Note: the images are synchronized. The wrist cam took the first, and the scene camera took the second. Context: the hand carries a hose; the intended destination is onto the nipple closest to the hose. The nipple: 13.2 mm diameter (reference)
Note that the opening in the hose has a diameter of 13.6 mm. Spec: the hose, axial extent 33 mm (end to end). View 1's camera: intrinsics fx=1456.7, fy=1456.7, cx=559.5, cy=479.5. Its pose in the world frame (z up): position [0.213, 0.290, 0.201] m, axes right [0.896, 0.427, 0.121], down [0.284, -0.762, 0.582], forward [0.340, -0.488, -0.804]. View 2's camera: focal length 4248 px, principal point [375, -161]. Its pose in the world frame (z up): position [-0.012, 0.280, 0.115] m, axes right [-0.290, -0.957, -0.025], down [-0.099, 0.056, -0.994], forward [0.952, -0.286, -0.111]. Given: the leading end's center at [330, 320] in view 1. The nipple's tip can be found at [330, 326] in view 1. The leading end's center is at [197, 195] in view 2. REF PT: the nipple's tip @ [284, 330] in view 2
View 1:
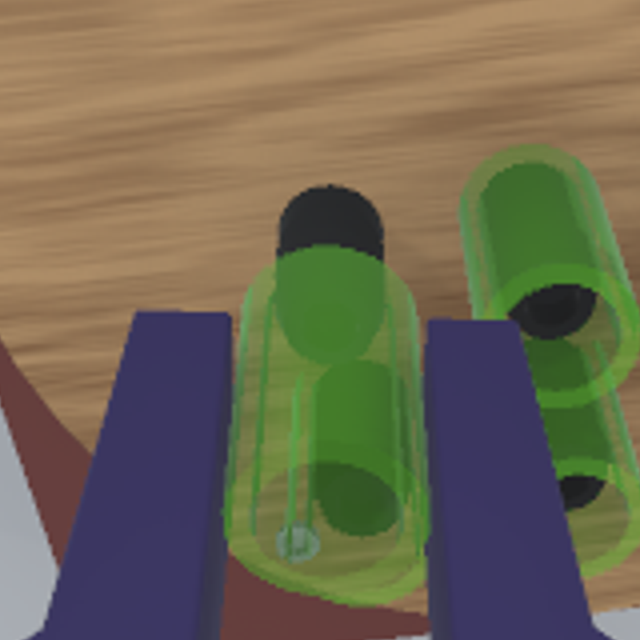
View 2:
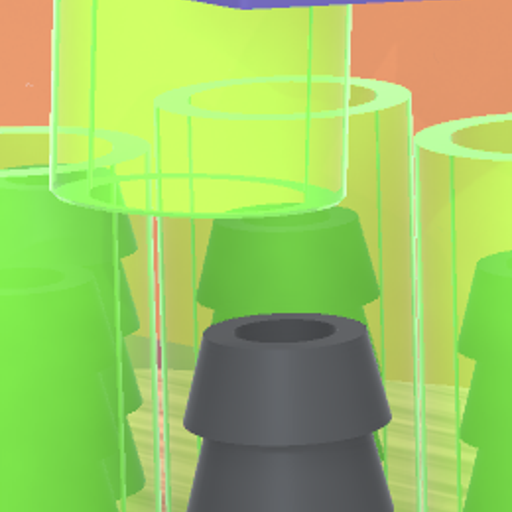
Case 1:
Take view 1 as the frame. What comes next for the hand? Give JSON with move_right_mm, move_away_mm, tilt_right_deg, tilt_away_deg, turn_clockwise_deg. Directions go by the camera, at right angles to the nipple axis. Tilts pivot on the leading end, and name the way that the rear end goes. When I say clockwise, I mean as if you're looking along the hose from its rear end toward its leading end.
{"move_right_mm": 0.0, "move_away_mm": 6.3, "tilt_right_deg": 0, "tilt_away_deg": -4, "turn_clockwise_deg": 0}
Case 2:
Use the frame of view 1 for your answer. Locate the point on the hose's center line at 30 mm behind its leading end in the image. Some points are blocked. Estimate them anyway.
[327, 502]
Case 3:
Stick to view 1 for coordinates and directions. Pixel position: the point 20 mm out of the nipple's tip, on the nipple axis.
[328, 423]
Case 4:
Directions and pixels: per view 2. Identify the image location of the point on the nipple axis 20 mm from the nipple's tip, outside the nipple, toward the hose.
[276, 17]
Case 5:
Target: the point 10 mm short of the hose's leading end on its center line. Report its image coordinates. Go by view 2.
[202, 34]
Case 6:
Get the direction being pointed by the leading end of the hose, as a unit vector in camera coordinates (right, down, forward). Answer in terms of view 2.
[-0.03, 1.00, 0.07]
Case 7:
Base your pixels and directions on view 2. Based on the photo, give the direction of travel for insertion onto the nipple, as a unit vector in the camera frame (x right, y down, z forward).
[0.02, 0.99, 0.11]
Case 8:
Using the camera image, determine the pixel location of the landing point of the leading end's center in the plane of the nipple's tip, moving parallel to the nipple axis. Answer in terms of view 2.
[202, 346]
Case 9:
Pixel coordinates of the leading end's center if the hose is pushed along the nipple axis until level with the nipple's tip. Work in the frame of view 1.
[330, 277]
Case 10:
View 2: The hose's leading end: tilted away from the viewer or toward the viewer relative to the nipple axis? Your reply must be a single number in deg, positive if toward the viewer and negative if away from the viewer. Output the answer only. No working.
2
